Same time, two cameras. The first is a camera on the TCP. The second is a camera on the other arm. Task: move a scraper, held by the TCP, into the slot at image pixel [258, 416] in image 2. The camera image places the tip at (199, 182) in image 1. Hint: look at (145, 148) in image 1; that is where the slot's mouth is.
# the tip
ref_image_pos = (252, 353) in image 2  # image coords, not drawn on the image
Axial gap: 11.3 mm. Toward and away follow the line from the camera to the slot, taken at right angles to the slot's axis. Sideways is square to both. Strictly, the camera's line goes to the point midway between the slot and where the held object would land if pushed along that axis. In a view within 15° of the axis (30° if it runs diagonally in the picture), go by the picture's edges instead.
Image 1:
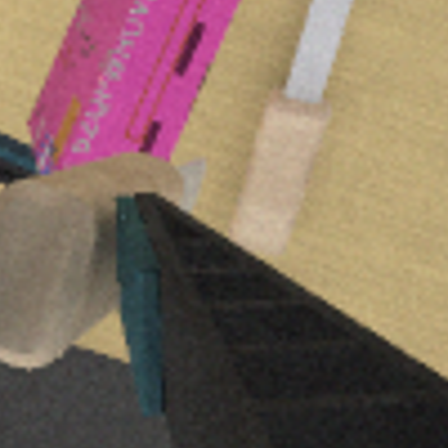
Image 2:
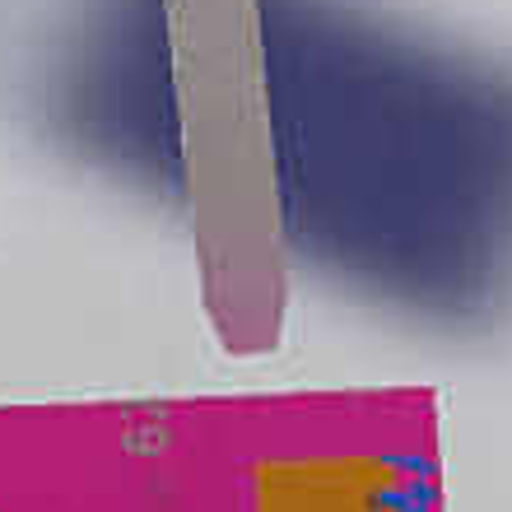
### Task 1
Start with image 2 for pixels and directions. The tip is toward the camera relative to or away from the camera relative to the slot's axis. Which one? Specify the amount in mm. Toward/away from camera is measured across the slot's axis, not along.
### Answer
12 mm away

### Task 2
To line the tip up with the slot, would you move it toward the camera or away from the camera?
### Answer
toward

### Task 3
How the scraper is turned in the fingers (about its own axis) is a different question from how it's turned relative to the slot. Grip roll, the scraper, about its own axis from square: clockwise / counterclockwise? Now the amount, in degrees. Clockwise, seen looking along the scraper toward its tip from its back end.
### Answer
20° clockwise
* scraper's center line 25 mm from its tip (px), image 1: (182, 192)
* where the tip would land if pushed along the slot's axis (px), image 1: (190, 167)
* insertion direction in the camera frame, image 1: [-0.14, -0.14, 0.98]

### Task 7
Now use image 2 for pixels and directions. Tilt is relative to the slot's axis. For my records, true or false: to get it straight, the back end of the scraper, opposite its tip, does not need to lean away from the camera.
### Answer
False
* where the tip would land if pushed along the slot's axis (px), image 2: (256, 431)

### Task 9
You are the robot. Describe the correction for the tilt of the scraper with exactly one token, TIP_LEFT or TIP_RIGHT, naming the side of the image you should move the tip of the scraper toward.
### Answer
TIP_LEFT
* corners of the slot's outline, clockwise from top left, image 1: (152, 119), (162, 124), (139, 176), (128, 172)
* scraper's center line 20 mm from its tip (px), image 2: (235, 214)
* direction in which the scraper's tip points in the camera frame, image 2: [0.12, 0.96, 0.23]
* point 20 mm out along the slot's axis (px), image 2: (250, 272)
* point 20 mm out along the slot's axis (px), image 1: (159, 174)

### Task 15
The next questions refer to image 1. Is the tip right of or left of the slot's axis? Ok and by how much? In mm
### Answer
7 mm right
